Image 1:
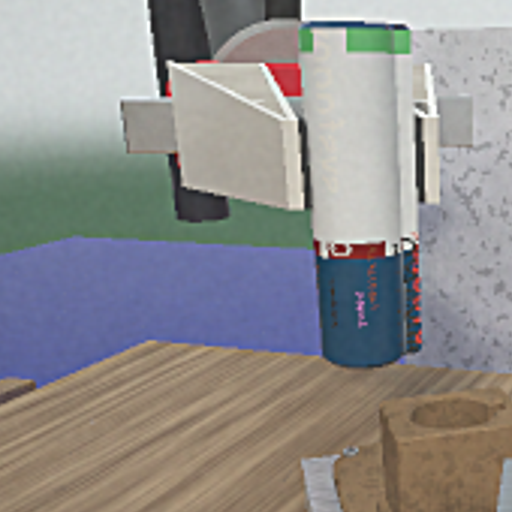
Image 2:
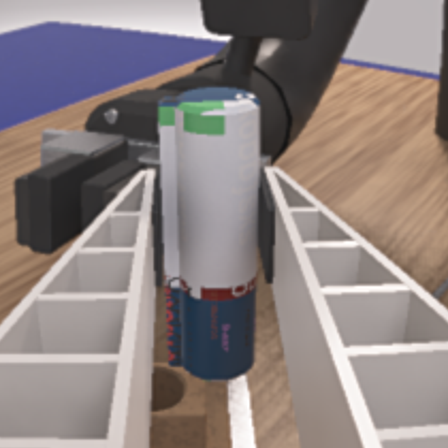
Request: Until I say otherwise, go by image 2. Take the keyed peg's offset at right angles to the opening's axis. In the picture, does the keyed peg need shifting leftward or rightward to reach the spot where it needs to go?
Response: It needs shifting leftward.
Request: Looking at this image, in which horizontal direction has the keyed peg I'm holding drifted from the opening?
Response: To the right.
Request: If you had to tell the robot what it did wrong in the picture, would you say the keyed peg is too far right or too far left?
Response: I'd say it's too far right.
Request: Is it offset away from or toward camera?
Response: Toward
